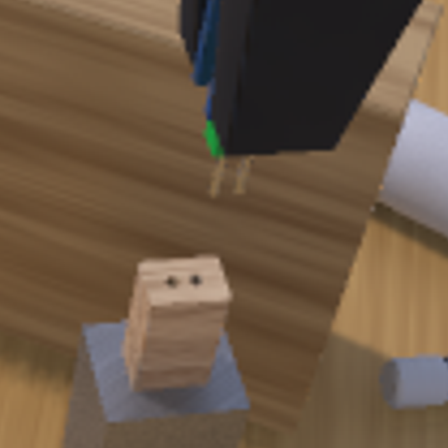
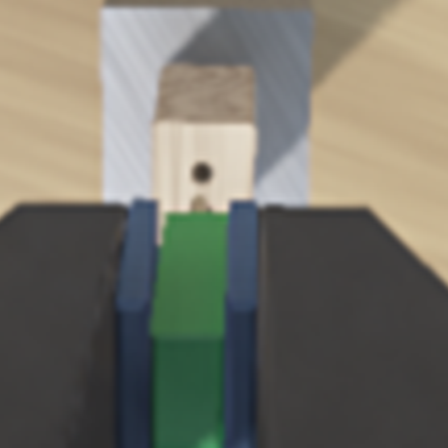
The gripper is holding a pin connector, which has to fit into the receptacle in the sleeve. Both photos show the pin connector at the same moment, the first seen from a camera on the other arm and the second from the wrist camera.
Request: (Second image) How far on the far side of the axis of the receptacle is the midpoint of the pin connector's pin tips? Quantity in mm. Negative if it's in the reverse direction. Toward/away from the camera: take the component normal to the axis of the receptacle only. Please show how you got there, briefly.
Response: The second image: tip at [198, 226], receptacle at [202, 194]
The first image: tip at [225, 192], receptacle at [184, 280]
Let g be the gap along the axis, d the offset away from the second image's camera, and s the offset to the right in the second image
s ≈ -0.1 mm
In the second image it looks 2.4 mm out along the axis: 0.29 g + 0.96 d = 2.4
In the first image it looks 13.0 mm out along the axis: 0.67 g - 0.26 d - 0.7 s = 13.0
Solving: g = 18.1 mm, d = -3.0 mm
Answer: -3.0
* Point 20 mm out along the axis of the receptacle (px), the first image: [207, 184]
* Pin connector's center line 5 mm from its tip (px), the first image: [232, 166]
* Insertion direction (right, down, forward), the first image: [-0.06, 0.65, 0.75]
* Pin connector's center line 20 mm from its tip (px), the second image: [192, 315]
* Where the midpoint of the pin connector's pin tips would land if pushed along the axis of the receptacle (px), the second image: [203, 160]
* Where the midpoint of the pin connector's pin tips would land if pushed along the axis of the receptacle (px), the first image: [204, 279]
